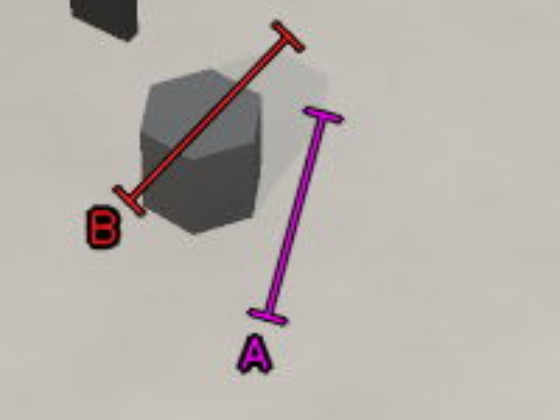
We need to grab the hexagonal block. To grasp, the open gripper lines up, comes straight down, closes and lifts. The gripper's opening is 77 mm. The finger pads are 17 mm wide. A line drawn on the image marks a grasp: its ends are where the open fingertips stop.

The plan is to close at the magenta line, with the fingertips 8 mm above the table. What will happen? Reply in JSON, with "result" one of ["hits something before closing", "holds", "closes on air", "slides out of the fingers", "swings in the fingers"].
{"result": "closes on air"}
